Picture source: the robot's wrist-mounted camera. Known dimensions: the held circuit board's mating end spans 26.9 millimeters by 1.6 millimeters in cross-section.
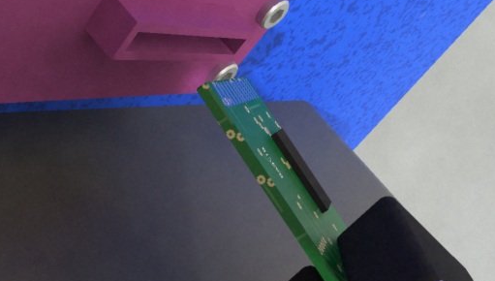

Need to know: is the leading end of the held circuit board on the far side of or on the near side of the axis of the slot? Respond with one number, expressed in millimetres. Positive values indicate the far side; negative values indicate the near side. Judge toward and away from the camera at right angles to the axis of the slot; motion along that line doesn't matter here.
0

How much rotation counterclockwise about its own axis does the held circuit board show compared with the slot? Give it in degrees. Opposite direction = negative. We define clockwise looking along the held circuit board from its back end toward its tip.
-13

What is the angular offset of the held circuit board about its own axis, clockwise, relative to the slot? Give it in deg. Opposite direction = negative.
13

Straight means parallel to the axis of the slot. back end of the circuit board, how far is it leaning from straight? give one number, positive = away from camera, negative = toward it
+15°

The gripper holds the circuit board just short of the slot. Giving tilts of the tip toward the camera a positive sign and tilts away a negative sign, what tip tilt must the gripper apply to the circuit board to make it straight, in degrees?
-15°

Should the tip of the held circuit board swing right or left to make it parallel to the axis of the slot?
left

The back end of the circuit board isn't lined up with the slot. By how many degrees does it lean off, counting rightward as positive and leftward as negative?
-8°

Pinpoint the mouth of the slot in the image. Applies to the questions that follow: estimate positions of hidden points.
(192, 44)

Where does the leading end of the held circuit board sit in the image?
(223, 81)

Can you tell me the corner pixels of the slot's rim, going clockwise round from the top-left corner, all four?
(138, 31), (246, 39), (234, 54), (124, 51)

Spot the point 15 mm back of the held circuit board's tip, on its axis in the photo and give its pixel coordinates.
(282, 169)

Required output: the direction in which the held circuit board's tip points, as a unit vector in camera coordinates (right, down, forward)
[-0.56, -0.83, -0.06]

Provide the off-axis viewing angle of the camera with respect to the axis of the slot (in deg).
66

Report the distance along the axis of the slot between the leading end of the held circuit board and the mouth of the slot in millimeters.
7 mm

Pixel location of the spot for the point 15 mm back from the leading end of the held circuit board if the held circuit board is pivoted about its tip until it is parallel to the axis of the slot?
(292, 159)

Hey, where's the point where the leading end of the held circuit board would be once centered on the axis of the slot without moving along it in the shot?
(224, 81)

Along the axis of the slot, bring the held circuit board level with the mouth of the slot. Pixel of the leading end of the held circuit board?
(191, 44)
